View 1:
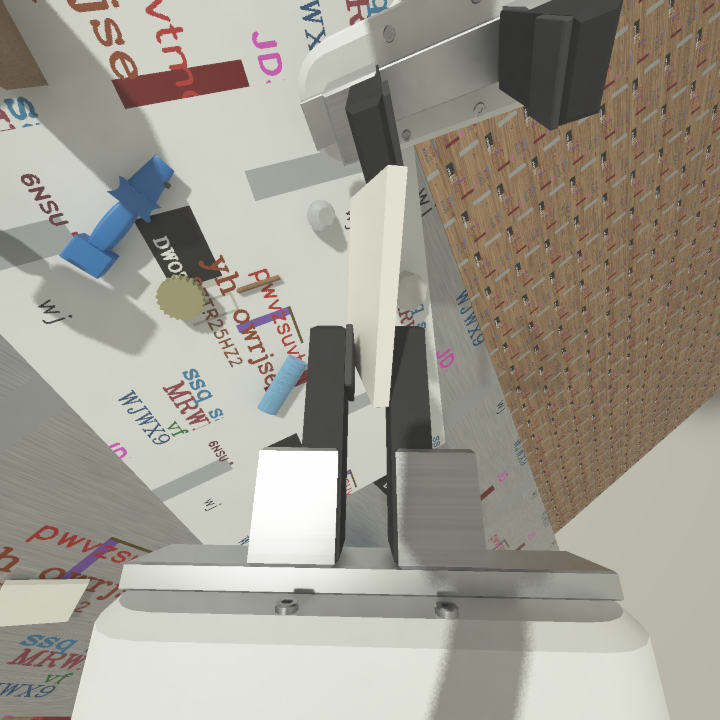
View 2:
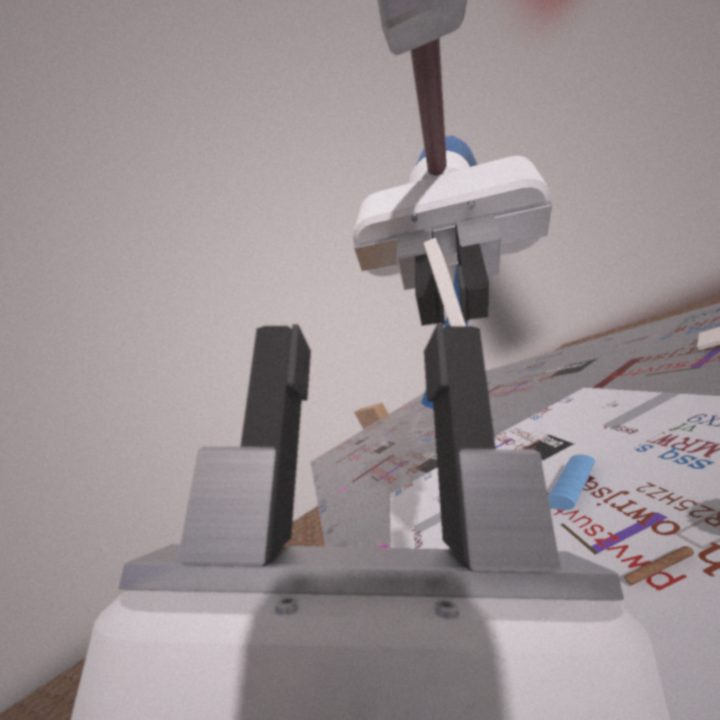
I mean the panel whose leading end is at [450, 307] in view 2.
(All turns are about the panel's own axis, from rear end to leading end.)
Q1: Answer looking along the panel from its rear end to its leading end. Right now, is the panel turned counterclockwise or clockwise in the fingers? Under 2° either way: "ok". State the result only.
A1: Clockwise

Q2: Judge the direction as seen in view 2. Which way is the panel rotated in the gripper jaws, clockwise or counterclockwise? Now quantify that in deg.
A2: Counterclockwise, 11.6°

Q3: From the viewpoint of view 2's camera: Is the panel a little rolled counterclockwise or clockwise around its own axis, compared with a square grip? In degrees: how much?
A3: Counterclockwise, 11.6°

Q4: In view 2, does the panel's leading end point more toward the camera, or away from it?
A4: Toward

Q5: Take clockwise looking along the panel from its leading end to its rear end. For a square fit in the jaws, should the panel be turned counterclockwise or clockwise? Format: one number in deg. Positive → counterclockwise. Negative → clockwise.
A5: -11.6
